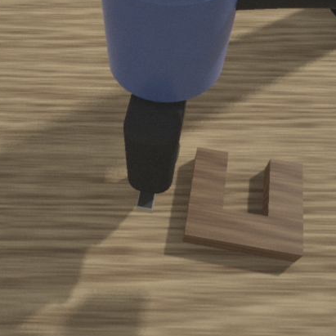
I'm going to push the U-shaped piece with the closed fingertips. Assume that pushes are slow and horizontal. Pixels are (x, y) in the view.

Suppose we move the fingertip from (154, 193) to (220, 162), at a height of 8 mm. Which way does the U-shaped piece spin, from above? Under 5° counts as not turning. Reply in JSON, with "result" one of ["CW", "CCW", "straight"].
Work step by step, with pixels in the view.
In the view, it goes mostly right.
The center of mass is at (243, 207).
The push's line passes above the center of mass.
Pushing right, above the center of mass, turns it clockwise.
Answer: {"result": "CW"}
